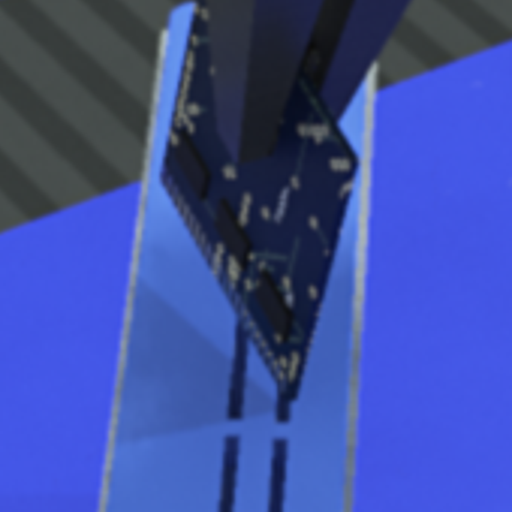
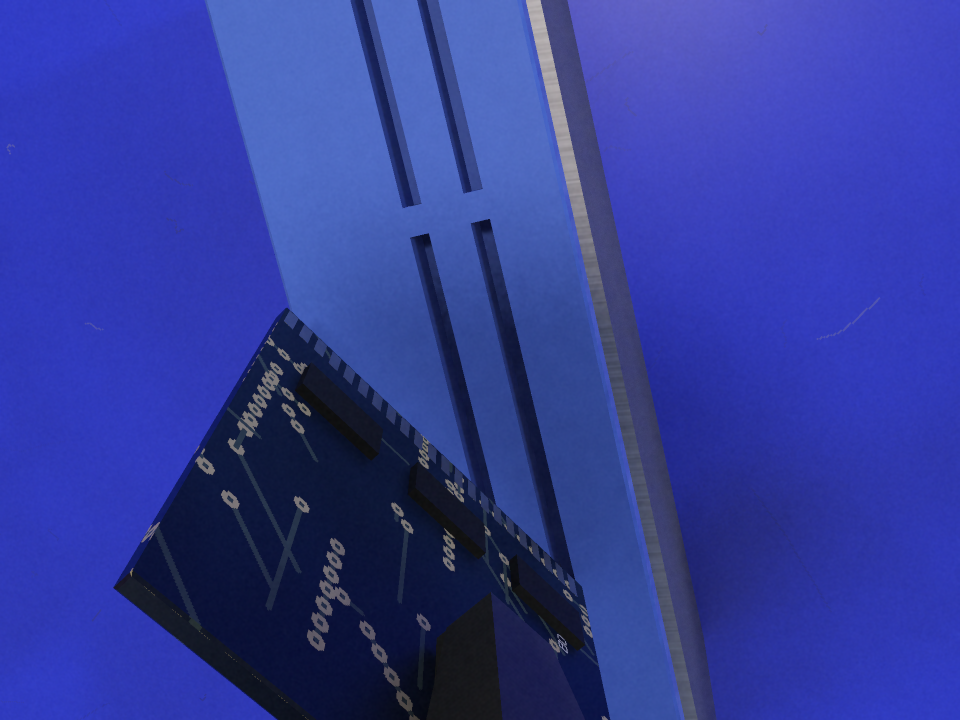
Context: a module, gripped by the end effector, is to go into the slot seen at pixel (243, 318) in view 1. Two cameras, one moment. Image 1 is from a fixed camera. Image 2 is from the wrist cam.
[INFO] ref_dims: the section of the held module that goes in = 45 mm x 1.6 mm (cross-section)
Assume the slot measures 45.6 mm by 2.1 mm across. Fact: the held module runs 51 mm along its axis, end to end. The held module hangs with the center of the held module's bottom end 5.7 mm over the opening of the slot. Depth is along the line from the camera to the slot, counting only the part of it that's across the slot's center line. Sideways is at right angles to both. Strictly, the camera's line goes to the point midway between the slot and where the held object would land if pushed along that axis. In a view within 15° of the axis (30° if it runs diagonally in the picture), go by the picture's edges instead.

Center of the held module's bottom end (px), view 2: [436, 458]
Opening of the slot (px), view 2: [469, 434]
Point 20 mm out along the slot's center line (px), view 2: [436, 496]
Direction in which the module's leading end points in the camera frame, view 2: [-0.02, -0.33, 0.94]
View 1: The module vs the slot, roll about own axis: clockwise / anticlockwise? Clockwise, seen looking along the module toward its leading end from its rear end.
Anticlockwise
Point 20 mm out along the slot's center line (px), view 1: [248, 210]
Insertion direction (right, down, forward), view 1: [-0.05, 0.75, 0.66]
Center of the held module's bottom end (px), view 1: [226, 288]
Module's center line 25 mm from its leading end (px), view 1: [252, 171]
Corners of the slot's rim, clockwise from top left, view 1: [245, 221], [259, 222], [241, 420], [226, 419]
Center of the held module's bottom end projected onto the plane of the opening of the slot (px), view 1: [224, 318]
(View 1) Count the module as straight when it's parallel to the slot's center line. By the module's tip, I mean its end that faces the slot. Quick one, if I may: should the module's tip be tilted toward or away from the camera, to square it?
Toward
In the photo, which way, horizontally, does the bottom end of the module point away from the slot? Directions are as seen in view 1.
Left
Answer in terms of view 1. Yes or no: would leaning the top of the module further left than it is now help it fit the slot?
yes
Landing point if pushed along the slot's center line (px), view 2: [446, 442]
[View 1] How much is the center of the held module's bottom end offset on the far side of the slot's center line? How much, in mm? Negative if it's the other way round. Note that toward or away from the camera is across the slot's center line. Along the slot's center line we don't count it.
0
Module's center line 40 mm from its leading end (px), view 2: [424, 702]
